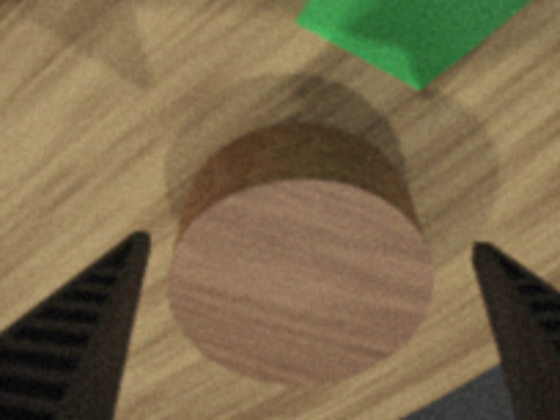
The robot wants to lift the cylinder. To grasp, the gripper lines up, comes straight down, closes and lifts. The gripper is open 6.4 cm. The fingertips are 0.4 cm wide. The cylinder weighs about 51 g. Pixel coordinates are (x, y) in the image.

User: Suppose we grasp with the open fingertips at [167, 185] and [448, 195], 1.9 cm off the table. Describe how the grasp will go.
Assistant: It slips out of the fingers as they lift.
